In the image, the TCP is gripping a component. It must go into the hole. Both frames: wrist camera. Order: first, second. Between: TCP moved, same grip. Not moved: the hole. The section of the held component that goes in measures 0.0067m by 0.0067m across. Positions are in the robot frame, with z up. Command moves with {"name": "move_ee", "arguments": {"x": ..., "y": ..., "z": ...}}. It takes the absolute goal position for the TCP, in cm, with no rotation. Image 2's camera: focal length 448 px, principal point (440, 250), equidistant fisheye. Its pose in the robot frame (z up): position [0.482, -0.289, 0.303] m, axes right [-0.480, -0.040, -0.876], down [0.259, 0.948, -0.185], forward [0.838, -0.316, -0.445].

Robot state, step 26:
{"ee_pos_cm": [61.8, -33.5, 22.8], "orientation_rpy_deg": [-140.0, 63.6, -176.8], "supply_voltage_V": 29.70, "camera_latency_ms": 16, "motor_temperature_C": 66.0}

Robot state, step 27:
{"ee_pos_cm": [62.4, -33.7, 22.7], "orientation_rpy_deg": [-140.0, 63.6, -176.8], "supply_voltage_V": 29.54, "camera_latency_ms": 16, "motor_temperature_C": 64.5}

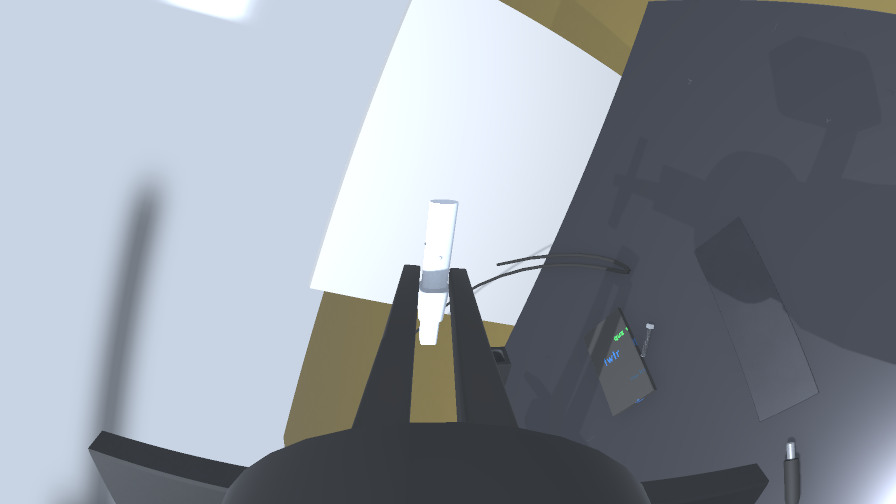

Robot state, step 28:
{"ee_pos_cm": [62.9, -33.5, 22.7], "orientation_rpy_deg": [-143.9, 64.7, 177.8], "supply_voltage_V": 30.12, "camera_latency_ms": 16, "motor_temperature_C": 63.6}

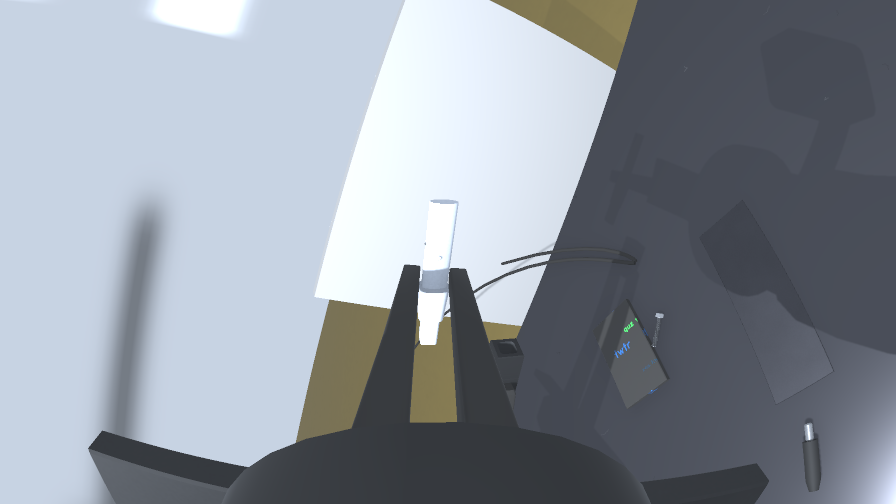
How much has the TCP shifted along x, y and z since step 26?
[1.1, 0.0, -0.1]
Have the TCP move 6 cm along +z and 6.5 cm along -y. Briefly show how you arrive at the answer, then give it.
Now at [62.9, -33.5, 22.7]
Move by [0.0, -6.5, 6.0]
x: 62.9 + 0.0 = 62.9
y: -33.5 - 6.5 = -40.0
z: 22.7 + 6.0 = 28.7
Answer: {"name": "move_ee", "arguments": {"x": 62.9, "y": -40.0, "z": 28.7}}
